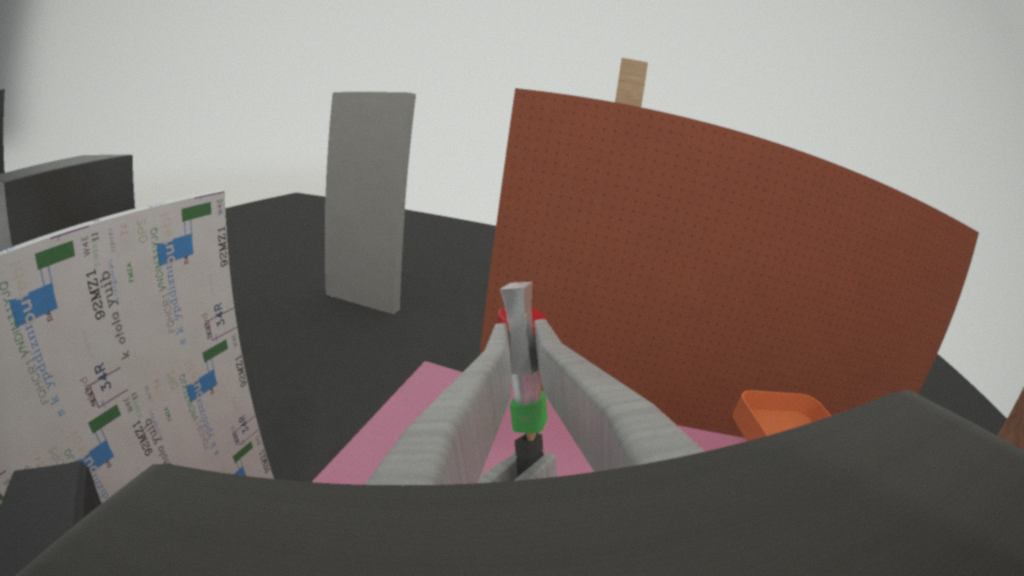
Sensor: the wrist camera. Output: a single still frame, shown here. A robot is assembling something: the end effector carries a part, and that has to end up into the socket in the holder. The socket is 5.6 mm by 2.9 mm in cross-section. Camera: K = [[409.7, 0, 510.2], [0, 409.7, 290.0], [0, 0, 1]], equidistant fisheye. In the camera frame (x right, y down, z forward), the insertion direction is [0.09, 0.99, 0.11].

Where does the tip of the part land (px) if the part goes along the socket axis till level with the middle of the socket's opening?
(531, 437)

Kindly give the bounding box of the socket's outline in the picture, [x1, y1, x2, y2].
[522, 433, 534, 440]

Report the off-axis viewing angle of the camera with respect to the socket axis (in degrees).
63°

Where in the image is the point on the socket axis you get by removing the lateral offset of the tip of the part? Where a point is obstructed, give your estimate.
(528, 436)

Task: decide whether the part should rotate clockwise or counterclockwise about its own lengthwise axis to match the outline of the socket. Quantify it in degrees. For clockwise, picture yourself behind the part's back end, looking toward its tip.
Hard to tell from this view: probably between 28° clockwise and 5° counterclockwise. A closer look or another angle would help.

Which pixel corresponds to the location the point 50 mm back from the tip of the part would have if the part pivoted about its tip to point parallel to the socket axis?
(519, 297)

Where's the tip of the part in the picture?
(531, 437)

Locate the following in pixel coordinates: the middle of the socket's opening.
(528, 437)

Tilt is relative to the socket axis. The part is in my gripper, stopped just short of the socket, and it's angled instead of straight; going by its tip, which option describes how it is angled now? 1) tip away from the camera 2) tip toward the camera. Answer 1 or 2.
1

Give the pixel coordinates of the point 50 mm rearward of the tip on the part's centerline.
(518, 299)

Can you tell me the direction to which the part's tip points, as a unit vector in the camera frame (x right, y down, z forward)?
[0.10, 0.98, 0.16]

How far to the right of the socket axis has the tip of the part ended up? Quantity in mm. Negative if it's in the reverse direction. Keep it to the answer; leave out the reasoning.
+1.2

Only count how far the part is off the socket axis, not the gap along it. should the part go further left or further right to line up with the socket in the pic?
further left

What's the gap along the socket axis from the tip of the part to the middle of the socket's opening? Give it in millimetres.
0.3 mm

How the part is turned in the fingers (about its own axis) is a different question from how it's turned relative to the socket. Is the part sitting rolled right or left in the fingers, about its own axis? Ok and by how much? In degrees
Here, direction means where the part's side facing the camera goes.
Hard to tell from this view: probably between 23° left and 9° right. I'd look again from closer, or from another side.

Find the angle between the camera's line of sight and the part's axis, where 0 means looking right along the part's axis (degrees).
60°

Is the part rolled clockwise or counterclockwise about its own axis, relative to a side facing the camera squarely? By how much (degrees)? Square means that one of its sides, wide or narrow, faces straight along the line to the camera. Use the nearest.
Unclear from this view: somewhere between 33° clockwise and 0°. I'd look again from closer, or from another side.
